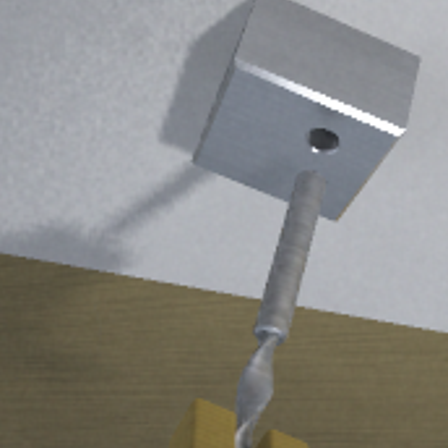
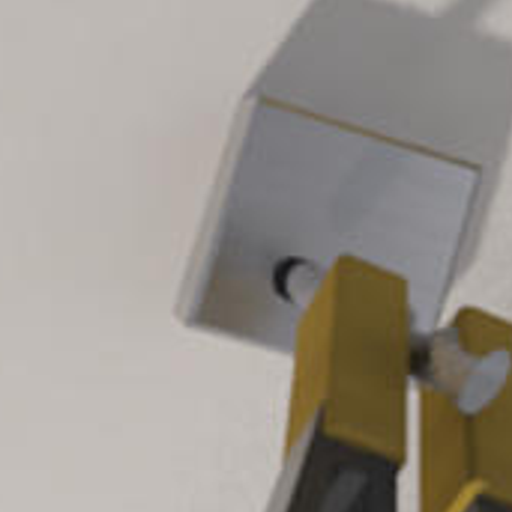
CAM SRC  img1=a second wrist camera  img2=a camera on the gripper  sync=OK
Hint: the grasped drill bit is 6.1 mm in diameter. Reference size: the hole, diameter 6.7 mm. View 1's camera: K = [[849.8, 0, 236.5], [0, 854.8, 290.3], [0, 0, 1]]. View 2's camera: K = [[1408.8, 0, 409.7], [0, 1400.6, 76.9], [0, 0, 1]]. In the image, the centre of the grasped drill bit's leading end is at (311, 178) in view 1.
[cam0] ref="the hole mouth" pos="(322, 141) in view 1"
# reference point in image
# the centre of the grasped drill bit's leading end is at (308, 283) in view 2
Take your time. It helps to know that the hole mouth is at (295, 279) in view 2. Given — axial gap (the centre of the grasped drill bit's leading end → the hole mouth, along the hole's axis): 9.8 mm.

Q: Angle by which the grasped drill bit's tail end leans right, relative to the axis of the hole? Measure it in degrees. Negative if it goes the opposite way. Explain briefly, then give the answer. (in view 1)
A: Leading end at (311, 178)
50 mm back along its center line: (251, 405)
If it were straight, that would be at (249, 406)
The difference has a component of 1.4 px right
At about 6.0 px/mm, that's 1.4 / 6.0 = 0.2 mm
Its tail end leans asin(0.2 / 50) = 0° that way
Answer: 0
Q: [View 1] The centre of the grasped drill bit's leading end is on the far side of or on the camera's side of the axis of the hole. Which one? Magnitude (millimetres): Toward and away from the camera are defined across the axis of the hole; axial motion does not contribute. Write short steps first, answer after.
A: Leading end at (311, 178), hole at (322, 141)
Gap along the axis ≈ 9.8 mm
Pushed straight in, it lands at (321, 142)
Its miss has a component of 0.8 px away from the camera
Scale that way ≈ 3.34 px/mm
Offset = 0.8 / 3.34 = 0.2 mm
Answer: far side, 0.2 mm
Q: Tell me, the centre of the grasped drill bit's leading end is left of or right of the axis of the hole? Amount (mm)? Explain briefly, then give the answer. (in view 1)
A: Leading end at (311, 178), hole at (322, 141)
Gap along the axis ≈ 9.8 mm
Pushed straight in, it lands at (321, 142)
Its miss has a component of 0.4 px left
Scale that way ≈ 4.94 px/mm
Offset = 0.4 / 4.94 = 0.1 mm
Answer: left, 0.1 mm
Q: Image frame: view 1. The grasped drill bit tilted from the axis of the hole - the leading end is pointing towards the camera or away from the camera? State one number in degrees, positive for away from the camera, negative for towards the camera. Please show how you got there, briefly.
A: If it were straight, the grasped drill bit would be seen about 51° from end-on
It's seen about 50° from end-on
Its tail end leans 51 - 50 = 1° towards the camera, so its leading end points away from the camera
Answer: 1
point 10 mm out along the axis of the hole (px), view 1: (312, 179)
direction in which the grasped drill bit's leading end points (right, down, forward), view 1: [0.25, -0.82, 0.52]
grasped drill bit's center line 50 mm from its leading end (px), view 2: (393, 330)
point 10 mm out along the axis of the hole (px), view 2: (307, 285)
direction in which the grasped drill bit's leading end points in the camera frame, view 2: [-0.24, 0.05, 0.97]
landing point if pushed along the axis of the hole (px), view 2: (296, 278)
